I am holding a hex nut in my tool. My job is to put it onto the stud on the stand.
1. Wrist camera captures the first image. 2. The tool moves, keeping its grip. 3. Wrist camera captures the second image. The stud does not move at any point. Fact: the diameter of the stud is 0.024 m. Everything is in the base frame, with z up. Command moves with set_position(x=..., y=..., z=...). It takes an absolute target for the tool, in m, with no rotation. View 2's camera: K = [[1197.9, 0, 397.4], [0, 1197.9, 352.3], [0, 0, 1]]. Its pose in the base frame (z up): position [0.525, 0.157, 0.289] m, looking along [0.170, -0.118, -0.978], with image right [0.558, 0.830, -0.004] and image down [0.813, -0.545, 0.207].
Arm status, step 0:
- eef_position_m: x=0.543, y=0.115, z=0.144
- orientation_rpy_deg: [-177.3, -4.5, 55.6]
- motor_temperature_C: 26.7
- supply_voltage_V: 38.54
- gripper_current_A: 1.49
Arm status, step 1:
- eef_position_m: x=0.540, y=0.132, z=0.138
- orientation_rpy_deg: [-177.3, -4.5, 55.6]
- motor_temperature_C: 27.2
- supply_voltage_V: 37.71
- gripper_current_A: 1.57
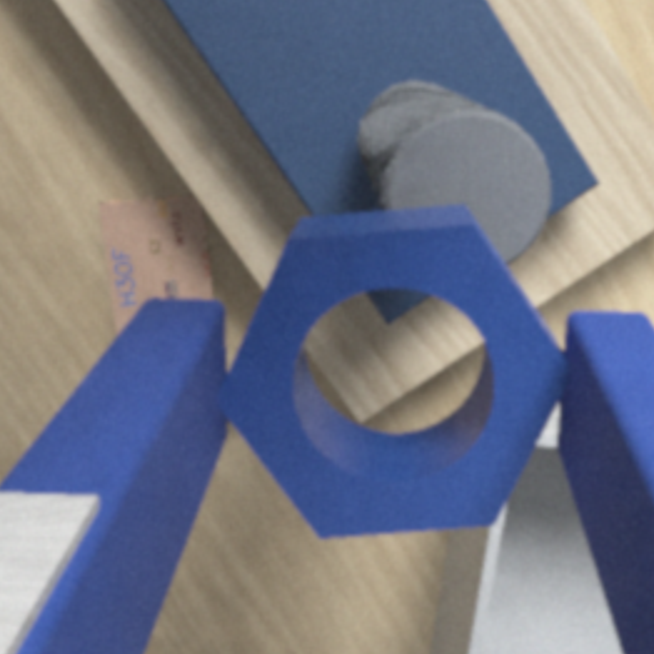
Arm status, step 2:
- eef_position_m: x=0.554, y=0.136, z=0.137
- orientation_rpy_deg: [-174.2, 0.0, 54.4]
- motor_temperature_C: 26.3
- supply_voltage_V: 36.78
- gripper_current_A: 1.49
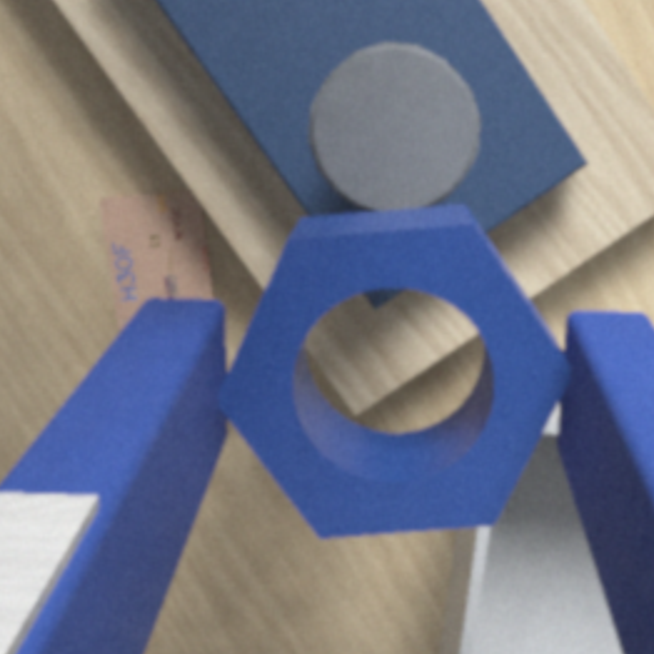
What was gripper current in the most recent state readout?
1.49 A

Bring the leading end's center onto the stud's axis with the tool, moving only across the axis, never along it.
set_position(x=0.529, y=0.152, z=0.137)

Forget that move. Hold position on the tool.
set_position(x=0.554, y=0.136, z=0.137)
